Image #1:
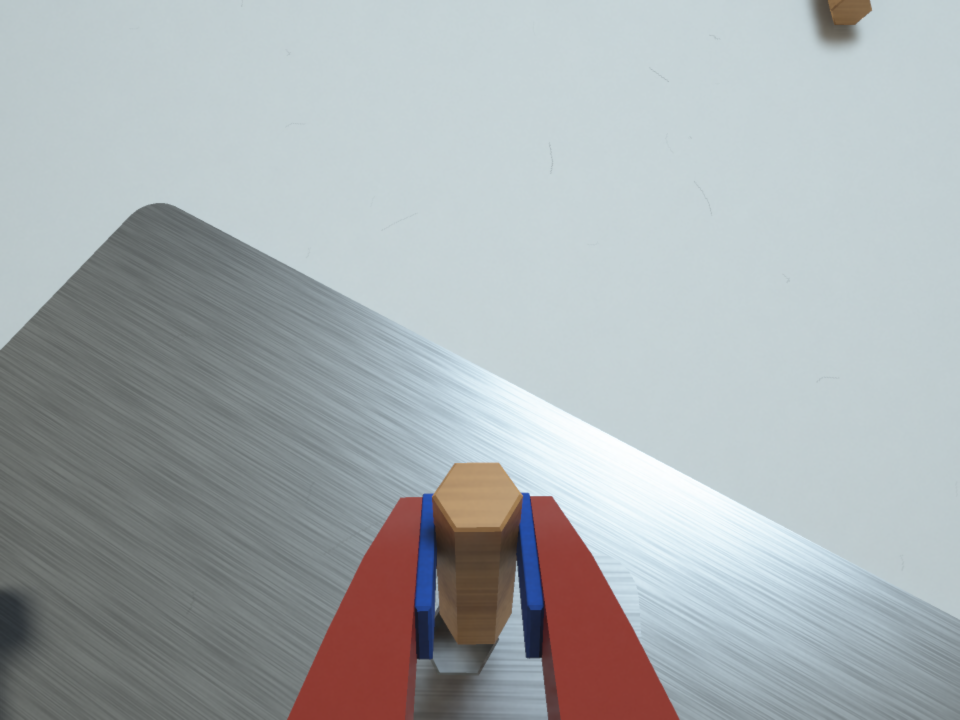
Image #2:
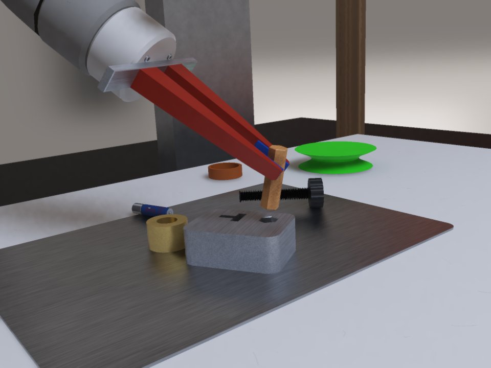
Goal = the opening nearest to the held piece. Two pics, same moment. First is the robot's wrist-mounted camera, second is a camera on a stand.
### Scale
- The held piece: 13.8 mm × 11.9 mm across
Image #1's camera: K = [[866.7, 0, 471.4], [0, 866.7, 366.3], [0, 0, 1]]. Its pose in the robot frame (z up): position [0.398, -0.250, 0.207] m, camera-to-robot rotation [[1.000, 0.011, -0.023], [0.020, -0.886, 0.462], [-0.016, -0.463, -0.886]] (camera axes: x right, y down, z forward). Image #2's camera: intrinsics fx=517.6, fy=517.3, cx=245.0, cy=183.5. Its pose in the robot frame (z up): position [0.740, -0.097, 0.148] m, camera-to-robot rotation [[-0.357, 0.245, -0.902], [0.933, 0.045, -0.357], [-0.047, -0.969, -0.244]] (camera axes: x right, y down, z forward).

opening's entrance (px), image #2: [268, 219]
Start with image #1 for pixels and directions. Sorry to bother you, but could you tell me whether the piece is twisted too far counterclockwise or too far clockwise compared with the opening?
Counterclockwise
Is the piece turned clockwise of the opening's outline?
No.
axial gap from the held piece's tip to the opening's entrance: 10.9 mm
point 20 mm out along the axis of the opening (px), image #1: [456, 618]
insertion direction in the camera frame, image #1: [0.02, 0.46, 0.89]
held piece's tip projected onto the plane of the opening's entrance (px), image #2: [269, 221]
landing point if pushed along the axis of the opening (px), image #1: [476, 625]
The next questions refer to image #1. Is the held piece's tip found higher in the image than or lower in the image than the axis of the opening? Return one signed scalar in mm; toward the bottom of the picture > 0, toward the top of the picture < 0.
-2.5
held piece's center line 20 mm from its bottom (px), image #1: [476, 568]
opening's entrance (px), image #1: [459, 638]
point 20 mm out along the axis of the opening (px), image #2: [267, 193]
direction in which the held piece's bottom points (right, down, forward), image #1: [0.00, 0.62, 0.78]
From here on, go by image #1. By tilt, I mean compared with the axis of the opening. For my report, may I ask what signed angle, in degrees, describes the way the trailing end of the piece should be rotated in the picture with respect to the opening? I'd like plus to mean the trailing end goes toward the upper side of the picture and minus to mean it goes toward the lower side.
-11°
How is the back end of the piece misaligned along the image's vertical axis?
Tilted up
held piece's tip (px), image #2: [269, 207]
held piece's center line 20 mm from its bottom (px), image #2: [273, 181]
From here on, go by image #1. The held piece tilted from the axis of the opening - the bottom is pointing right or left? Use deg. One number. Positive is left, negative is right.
+1
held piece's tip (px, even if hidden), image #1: [475, 614]
